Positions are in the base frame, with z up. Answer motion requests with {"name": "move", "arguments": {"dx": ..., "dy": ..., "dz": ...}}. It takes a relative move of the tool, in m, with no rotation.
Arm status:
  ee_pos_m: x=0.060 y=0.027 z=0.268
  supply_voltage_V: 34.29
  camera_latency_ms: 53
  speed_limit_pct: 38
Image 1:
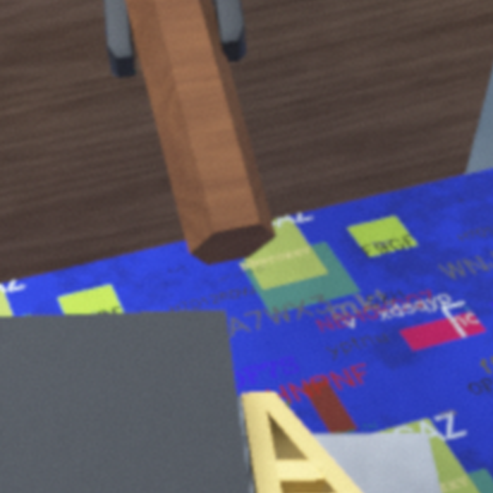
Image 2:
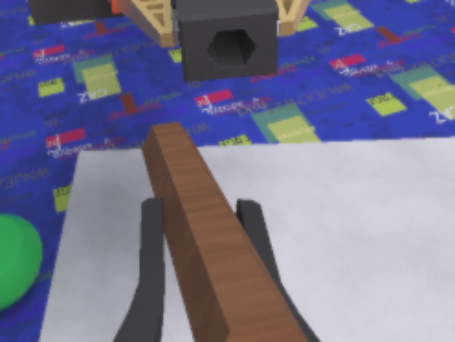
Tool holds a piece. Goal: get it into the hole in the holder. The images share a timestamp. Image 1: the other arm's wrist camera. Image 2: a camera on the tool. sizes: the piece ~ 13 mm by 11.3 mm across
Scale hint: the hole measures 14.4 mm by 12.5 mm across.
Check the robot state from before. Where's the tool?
x=0.060 y=0.027 z=0.268
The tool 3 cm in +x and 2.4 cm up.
{"name": "move", "arguments": {"dx": 0.030, "dy": 0.000, "dz": 0.024}}
